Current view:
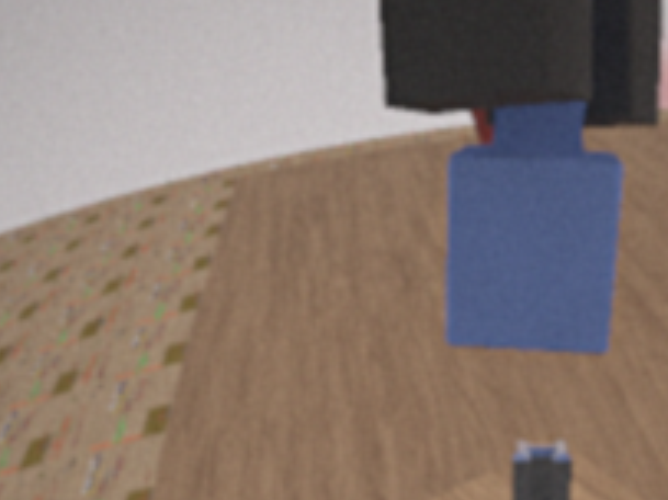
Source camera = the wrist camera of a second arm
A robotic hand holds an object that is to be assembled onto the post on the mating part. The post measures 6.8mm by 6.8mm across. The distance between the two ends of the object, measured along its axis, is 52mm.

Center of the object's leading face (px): (529, 327)
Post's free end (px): (541, 446)
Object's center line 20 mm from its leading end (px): (538, 148)
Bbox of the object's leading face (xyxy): [444, 304, 608, 356]
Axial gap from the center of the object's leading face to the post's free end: 14 mm
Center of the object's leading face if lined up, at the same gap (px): (542, 327)
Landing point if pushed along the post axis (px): (529, 446)
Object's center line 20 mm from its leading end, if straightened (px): (530, 148)
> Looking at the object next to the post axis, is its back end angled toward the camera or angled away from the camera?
Toward
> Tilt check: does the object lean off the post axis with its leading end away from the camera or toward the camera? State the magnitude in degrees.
Away, 10°
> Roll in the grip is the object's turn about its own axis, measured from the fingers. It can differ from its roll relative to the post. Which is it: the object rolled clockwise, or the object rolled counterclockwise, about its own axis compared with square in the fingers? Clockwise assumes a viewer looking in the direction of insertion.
Counterclockwise
